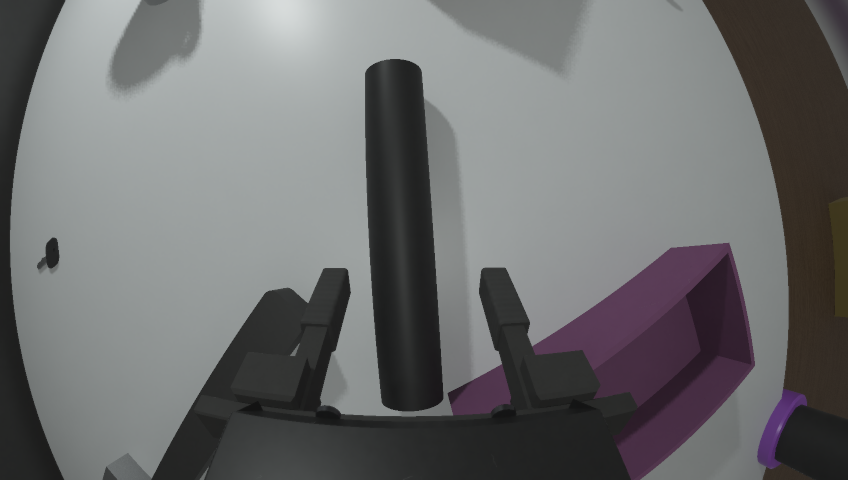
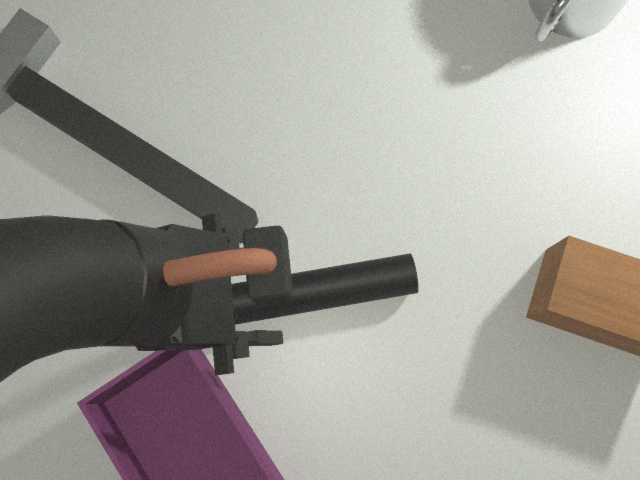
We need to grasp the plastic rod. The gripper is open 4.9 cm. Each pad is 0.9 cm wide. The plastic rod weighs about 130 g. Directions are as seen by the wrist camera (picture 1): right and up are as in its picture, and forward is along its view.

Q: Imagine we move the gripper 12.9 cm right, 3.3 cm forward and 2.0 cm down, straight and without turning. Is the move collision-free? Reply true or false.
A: false

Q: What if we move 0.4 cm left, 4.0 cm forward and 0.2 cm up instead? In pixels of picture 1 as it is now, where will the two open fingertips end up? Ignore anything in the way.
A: (359, 267) and (459, 267)
